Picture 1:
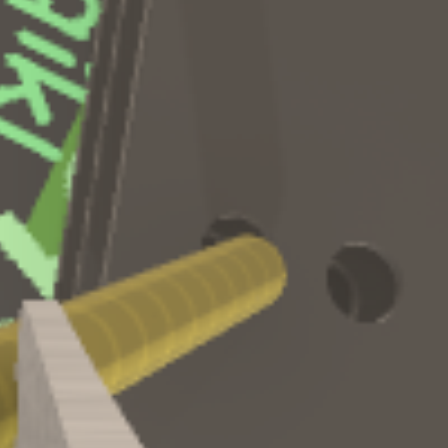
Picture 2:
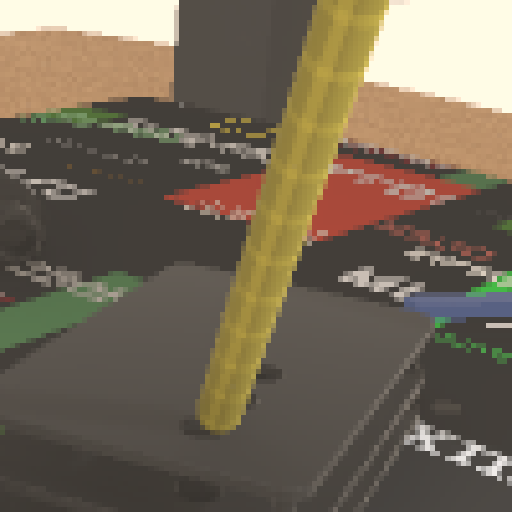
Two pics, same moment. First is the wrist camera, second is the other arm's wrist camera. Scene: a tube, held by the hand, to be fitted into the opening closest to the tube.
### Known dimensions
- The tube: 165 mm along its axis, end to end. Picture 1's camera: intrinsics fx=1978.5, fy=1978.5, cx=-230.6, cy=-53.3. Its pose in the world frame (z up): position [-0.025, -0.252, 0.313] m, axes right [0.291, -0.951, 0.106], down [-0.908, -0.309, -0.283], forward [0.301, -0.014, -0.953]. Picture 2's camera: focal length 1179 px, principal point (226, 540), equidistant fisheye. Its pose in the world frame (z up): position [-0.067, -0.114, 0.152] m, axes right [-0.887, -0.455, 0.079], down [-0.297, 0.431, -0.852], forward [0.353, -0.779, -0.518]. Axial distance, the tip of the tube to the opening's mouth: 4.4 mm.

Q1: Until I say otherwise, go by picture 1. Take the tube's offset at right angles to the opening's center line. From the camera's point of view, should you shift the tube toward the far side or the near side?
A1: The far side
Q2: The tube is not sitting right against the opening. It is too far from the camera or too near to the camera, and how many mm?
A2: Too near to the camera, by 1.6 mm.
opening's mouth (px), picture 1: (239, 253)
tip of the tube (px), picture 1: (248, 272)
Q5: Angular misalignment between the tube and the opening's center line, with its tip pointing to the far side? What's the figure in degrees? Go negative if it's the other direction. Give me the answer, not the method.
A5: 33
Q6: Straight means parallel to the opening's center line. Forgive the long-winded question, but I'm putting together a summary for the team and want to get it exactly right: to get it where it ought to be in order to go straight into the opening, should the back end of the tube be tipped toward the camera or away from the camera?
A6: Away
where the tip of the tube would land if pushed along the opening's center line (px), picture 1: (238, 276)
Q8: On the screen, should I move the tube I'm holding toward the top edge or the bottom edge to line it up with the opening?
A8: top
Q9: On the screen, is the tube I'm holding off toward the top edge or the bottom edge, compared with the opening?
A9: bottom
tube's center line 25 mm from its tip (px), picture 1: (212, 289)
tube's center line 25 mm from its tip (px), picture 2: (238, 350)
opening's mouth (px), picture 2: (203, 427)
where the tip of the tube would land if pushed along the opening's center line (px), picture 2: (216, 430)
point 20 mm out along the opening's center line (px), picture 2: (209, 347)
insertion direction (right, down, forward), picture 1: [-0.11, 0.28, 0.95]
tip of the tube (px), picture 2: (218, 413)
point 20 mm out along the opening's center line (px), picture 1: (288, 233)
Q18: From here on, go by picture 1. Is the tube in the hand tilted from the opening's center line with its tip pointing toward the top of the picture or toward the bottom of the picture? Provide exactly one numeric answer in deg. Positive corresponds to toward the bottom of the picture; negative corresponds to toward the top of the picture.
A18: -1
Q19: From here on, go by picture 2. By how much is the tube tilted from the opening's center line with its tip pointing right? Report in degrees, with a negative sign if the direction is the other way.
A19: -7
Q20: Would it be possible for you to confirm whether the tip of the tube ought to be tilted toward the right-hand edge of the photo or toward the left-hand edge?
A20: It ought to be tilted toward the right-hand edge.
